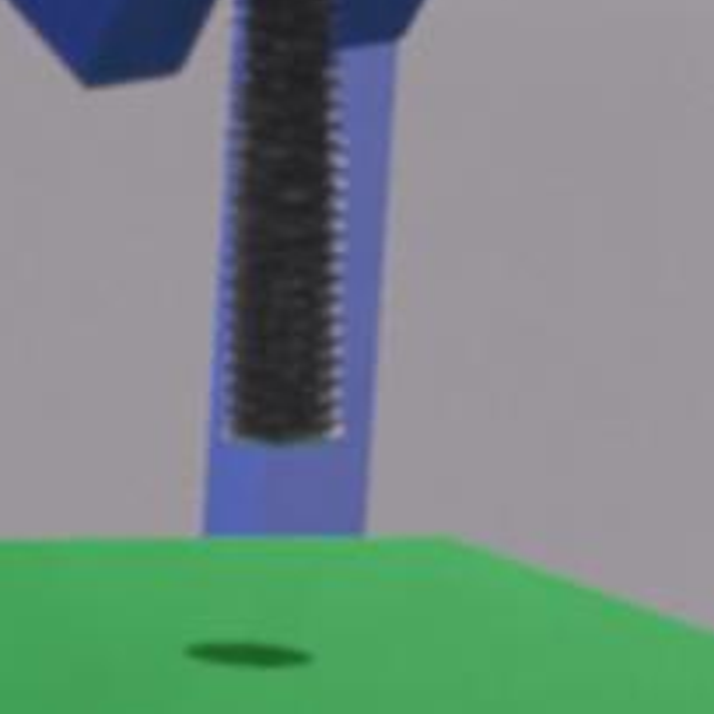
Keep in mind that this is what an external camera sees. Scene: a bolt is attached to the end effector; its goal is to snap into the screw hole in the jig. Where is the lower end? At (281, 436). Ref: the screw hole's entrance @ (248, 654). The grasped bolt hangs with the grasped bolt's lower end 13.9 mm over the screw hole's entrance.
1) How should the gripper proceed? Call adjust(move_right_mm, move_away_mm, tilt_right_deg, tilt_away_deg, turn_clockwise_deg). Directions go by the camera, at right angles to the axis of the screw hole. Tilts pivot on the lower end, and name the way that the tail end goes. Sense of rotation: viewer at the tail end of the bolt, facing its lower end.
adjust(-1.2, -1.5, 3, 3, 0)
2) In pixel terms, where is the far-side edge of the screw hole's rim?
(249, 642)
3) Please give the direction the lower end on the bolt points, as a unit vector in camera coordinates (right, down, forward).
[-0.01, 0.99, 0.17]
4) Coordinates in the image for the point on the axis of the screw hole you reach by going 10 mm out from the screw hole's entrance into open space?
(258, 498)
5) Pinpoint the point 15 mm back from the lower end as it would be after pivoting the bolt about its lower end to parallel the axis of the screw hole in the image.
(296, 200)
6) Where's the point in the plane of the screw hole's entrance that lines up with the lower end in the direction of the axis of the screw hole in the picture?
(267, 651)
